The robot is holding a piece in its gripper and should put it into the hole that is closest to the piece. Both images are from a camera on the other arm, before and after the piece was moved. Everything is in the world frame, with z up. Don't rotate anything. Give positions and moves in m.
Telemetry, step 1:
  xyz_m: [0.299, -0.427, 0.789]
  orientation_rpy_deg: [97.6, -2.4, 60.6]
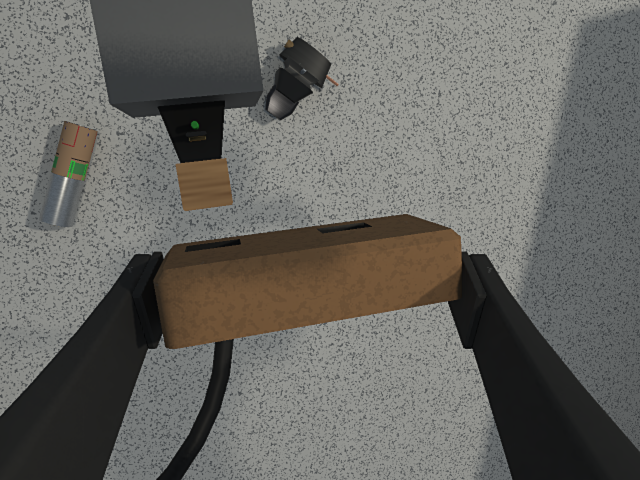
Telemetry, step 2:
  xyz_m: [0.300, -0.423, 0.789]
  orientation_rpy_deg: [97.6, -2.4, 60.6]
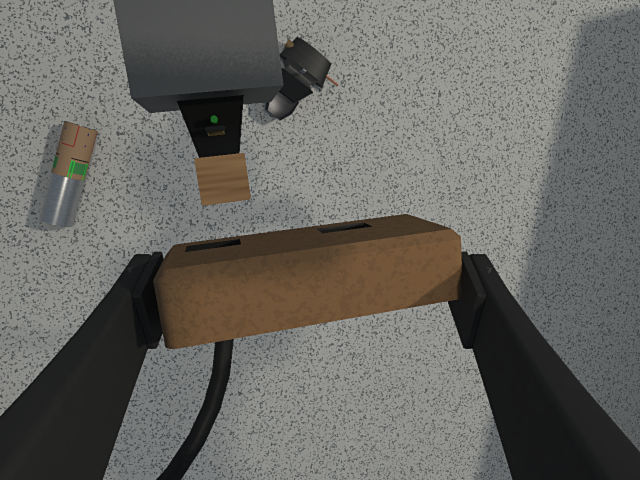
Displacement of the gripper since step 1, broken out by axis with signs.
[0.001, 0.004, 0.000]
